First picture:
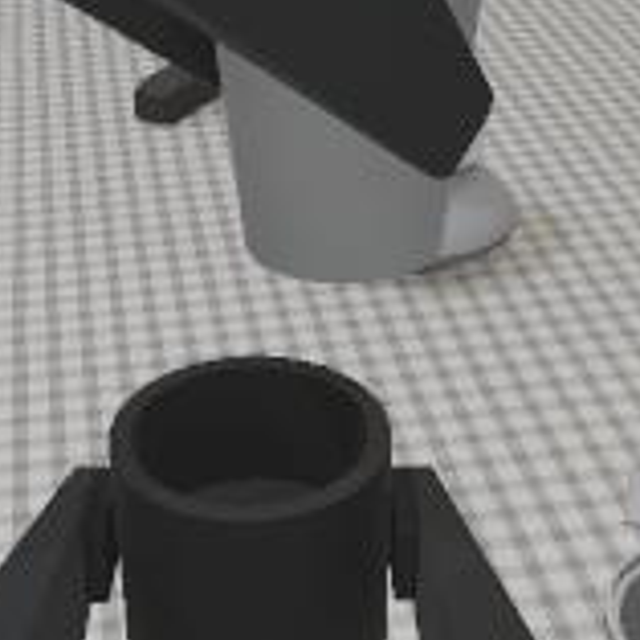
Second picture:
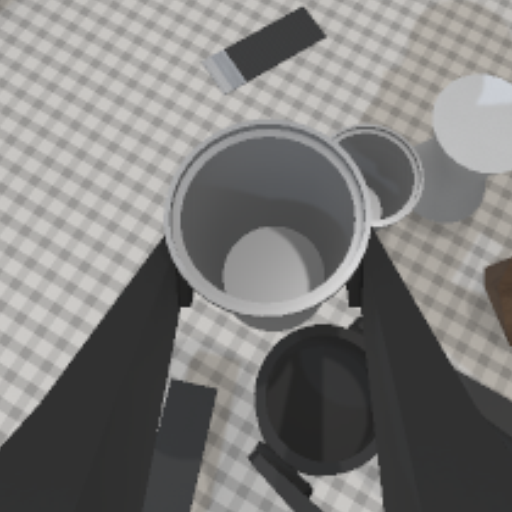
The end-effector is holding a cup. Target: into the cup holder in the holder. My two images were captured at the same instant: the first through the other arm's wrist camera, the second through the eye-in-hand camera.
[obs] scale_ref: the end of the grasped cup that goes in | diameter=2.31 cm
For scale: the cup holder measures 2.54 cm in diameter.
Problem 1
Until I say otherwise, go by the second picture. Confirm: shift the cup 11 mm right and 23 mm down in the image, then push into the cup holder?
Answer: Yes. It's already straight, so go ahead.
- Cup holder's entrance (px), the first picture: (249, 430)
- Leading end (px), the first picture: (343, 240)
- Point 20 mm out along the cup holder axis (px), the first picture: (243, 263)
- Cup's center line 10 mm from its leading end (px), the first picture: (343, 159)
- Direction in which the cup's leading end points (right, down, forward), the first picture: [0.02, 0.89, 0.46]
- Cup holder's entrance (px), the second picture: (325, 396)
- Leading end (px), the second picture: (273, 275)
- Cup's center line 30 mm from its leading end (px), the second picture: (269, 230)
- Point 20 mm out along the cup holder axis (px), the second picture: (332, 386)
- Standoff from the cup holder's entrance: 11 mm
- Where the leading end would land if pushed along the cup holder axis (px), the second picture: (273, 287)
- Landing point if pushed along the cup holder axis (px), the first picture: (342, 318)

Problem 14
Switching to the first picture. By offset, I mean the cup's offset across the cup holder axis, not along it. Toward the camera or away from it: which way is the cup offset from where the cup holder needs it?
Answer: Away

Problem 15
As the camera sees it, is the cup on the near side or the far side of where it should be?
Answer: the far side
